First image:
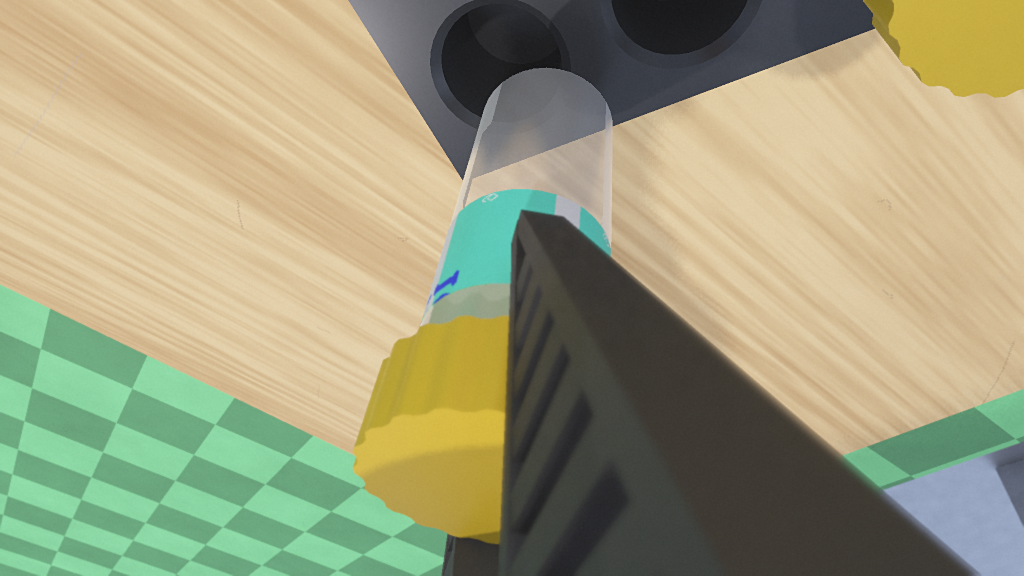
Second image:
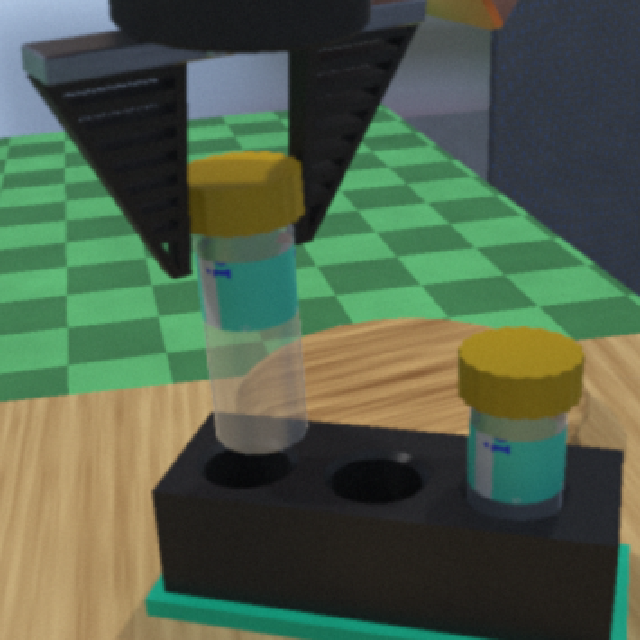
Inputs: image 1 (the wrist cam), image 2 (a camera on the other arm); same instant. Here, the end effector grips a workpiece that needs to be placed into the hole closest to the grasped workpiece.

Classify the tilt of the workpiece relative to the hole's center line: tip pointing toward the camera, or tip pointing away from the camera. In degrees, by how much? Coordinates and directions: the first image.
Toward, 2 degrees
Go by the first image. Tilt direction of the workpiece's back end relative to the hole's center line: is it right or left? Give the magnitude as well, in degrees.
Right, 1 degree
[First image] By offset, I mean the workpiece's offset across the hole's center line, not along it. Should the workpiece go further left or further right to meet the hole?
left
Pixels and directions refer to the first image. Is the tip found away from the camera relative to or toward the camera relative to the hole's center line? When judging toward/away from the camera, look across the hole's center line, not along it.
Away
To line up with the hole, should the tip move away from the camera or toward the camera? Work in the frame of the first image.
Toward
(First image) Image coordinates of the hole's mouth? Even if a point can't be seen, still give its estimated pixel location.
(499, 71)
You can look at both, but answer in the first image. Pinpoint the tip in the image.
(547, 127)
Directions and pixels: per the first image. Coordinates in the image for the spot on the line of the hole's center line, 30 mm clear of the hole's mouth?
(475, 146)
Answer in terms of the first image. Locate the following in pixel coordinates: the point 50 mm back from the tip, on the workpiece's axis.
(517, 321)
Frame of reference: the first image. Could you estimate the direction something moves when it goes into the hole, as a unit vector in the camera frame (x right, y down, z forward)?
[0.13, -0.69, 0.72]
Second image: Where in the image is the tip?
(262, 431)
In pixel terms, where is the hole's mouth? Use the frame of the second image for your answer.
(247, 461)
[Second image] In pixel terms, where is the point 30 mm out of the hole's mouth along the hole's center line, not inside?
(239, 368)
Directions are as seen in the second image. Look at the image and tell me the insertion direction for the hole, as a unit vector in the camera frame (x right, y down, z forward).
[0.06, 0.90, 0.44]
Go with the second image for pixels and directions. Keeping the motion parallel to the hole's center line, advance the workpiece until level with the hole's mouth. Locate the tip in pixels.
(265, 479)
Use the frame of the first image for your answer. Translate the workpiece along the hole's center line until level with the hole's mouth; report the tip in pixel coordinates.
(553, 91)
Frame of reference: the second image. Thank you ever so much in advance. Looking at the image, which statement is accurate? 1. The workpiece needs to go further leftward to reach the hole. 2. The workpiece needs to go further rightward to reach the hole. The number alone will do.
1
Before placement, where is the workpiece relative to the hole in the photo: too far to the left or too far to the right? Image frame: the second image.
It's too far to the right.
